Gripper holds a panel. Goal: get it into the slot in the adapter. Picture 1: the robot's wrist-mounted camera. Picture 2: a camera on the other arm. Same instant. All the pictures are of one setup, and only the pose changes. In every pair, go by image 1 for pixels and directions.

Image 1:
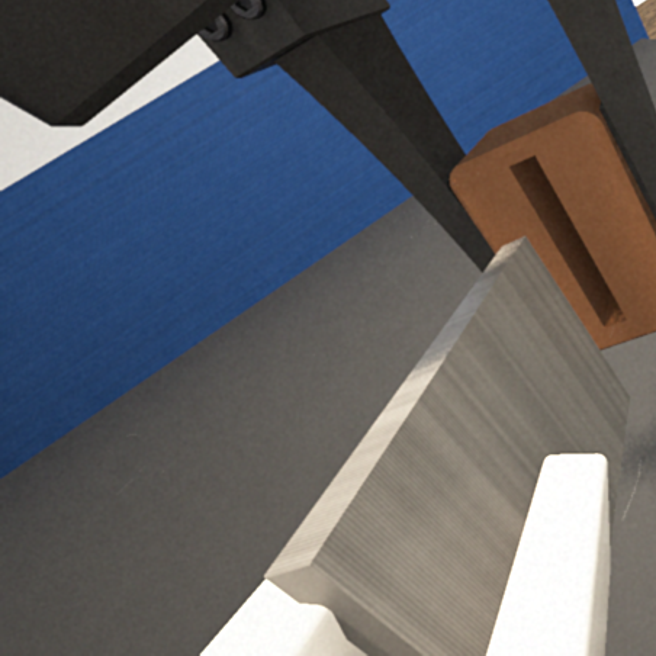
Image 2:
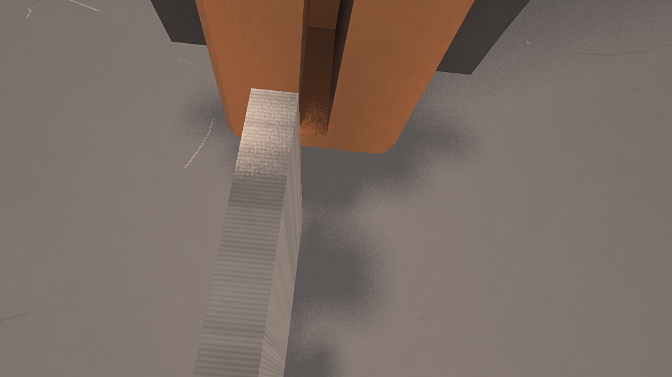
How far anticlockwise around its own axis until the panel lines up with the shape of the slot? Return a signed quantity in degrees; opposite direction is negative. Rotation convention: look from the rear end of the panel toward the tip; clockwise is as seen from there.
-3

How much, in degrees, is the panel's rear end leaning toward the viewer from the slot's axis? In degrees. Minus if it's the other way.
3
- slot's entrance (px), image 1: (573, 250)
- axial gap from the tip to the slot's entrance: 14.3 mm

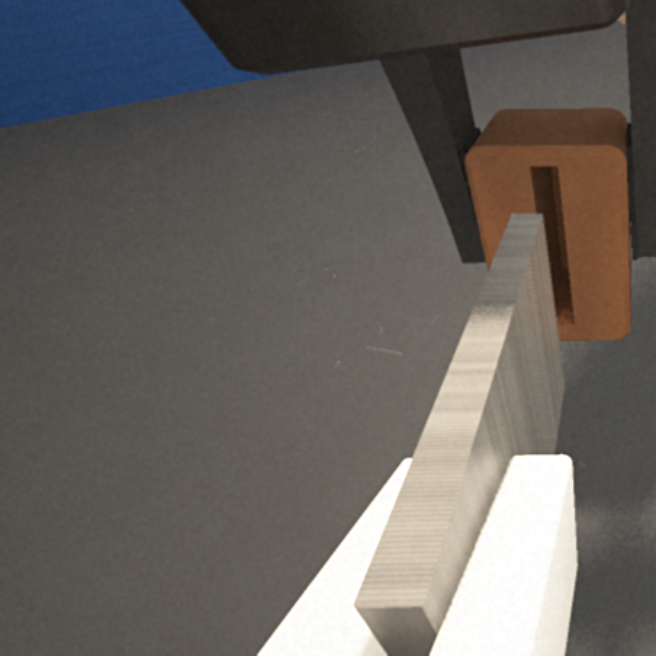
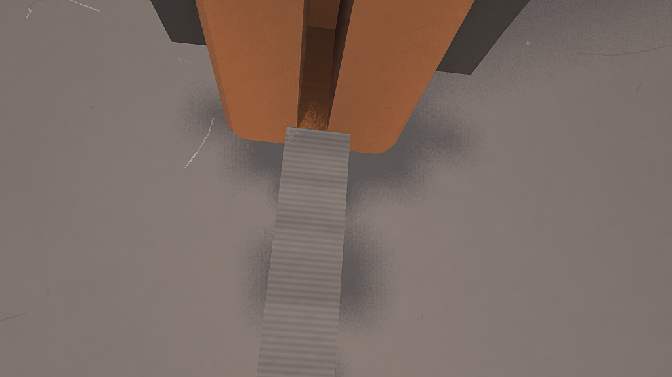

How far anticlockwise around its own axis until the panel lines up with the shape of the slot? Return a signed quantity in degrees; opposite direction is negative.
0

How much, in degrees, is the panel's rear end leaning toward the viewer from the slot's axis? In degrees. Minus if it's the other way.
0
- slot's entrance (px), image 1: (554, 253)
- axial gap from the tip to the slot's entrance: 23.1 mm
